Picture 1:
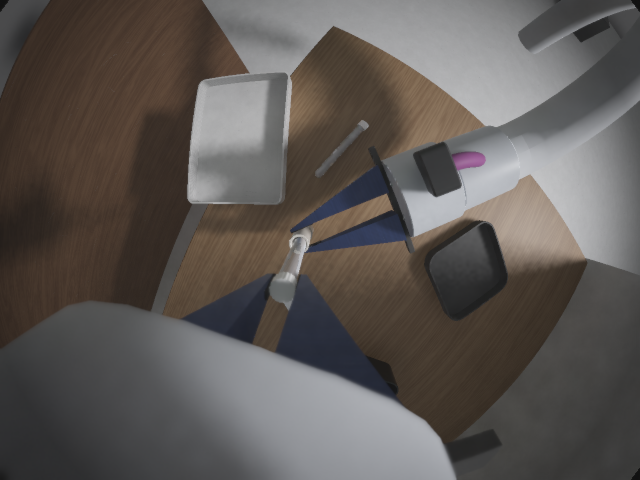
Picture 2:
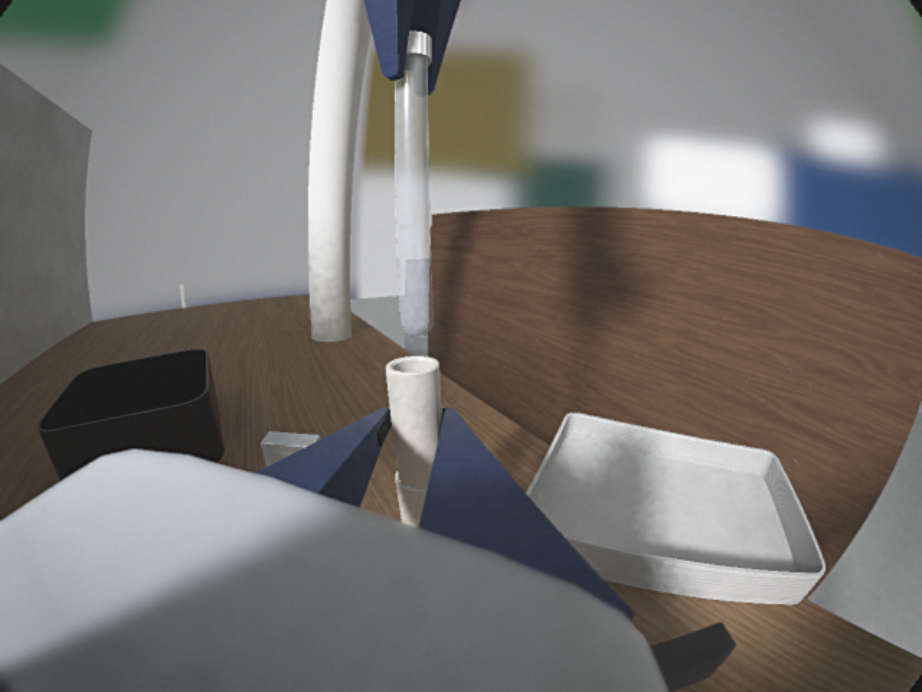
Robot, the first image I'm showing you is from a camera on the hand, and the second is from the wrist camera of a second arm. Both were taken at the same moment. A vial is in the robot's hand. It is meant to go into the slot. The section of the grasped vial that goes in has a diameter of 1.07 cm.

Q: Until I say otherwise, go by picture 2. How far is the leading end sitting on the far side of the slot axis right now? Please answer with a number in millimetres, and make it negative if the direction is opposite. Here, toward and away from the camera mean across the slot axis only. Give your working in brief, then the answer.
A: Picture 2: leading end at (418,336), slot at (412,364)
Picture 1: leading end at (300,242), slot at (298,244)
Let g be the gap along the axis, d the offset away from picture 2's camera, and s the offset to the right in picture 2
s ≈ 2.5 mm
In picture 2 it looks 9.0 mm out along the axis: 0.95 g + 0.33 d = 9.0
In picture 1 it looks -2.3 mm out along the axis: 0.26 g + 0.79 d - 0.55 s = -2.3
Solving: g = 11.2 mm, d = -4.8 mm
Answer: -4.8
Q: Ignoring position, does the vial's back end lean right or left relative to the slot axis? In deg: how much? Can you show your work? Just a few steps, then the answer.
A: Leading end at (418,336)
50 mm back along its center line: (412,182)
If it were straight, that would be at (412,182)
The difference has a component of 0.0 px left
At about 3.19 px/mm, that's 0.0 / 3.19 = 0.0 mm
Its back end leans asin(0.0 / 50) = 0° that way
Answer: 0 degrees
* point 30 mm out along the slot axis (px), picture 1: (295,253)
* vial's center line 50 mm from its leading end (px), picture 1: (294,258)
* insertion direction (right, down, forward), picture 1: [0.01, -0.22, 0.97]
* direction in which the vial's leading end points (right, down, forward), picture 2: [0.02, 0.96, 0.28]
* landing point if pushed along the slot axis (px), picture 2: (419,368)
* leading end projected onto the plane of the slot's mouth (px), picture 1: (301,239)
